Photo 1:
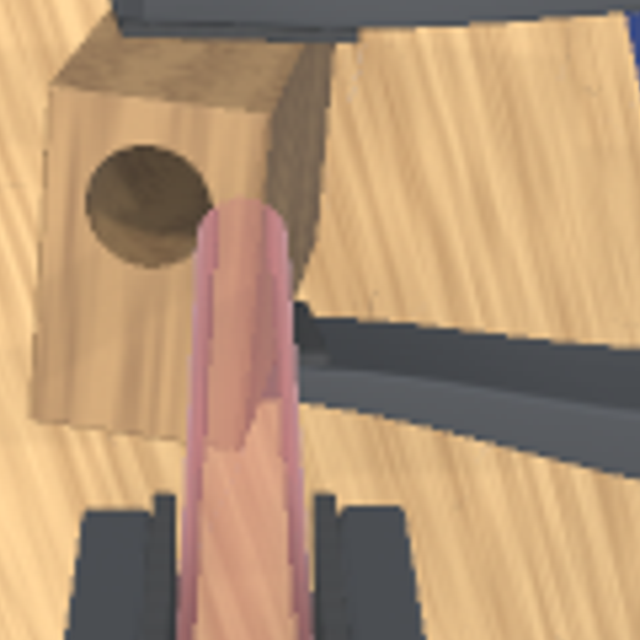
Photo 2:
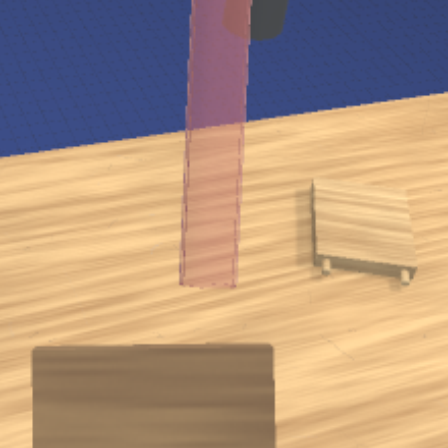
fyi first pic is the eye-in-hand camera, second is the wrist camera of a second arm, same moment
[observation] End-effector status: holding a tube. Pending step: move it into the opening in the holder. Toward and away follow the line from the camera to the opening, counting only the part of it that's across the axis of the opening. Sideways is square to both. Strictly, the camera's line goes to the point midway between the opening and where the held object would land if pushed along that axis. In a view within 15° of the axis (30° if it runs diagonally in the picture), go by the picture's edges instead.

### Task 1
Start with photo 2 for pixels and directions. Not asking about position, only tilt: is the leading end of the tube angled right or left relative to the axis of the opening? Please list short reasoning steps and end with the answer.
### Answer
Leading end at (207, 285)
30 mm back along its center line: (219, 48)
If it were straight, that would be at (203, 57)
The difference has a component of 15.1 px right
At about 7.79 px/mm, that's 15.1 / 7.79 = 1.9 mm
Its back end leans asin(1.9 / 30) = 4° that way, so its leading end points left
Answer: Left
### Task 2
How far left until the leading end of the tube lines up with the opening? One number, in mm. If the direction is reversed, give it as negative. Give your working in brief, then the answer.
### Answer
Leading end at (207, 285), opening at (196, 343)
Gap along the axis ≈ 7.5 mm
Pushed straight in, it lands at (208, 343)
Its miss has a component of 12.1 px right
Scale that way ≈ 7.48 px/mm
Offset = 12.1 / 7.48 = 1.6 mm
Answer: 1.6
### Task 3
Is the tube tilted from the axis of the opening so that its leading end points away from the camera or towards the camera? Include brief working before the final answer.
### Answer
If it were straight, the tube would be seen about 94° from end-on
It's seen about 85° from end-on
Its back end leans 94 - 85 = 9° towards the camera, so its leading end points away from the camera
Answer: Away
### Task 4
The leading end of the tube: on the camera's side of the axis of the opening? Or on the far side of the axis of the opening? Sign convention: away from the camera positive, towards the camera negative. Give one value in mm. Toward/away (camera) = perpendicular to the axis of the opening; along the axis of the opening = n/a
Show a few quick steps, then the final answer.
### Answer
Photo 2: leading end at (207, 285), opening at (196, 343)
Photo 1: leading end at (242, 241), opening at (148, 206)
Let g be the gap along the axis, d the offset away from photo 2's camera, and s the offset to the right in photo 2
s ≈ 1.6 mm
In photo 2 it looks 7.5 mm out along the axis: 1.0 g = 7.5
In photo 1 it looks 8.0 mm across the axis (right is positive): -0.94 d - 0.35 s = 8.0
Solving: g = 7.5 mm, d = -9.1 mm
Answer: -9.1
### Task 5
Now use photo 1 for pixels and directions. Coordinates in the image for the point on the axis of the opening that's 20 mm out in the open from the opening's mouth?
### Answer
(97, 297)
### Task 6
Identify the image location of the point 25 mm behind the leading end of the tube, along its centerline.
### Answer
(242, 356)
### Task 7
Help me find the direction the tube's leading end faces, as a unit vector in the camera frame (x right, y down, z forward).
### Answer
[0.01, -0.22, 0.98]
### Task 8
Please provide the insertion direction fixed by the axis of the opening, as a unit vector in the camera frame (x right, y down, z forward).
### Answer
[0.17, -0.26, 0.95]
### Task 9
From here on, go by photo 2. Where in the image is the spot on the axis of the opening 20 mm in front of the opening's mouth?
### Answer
(194, 201)
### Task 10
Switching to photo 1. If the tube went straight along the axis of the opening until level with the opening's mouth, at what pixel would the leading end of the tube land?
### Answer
(256, 209)
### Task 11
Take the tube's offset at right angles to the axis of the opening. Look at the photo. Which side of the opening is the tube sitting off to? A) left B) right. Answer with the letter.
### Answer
B
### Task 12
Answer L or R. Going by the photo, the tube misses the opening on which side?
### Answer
R
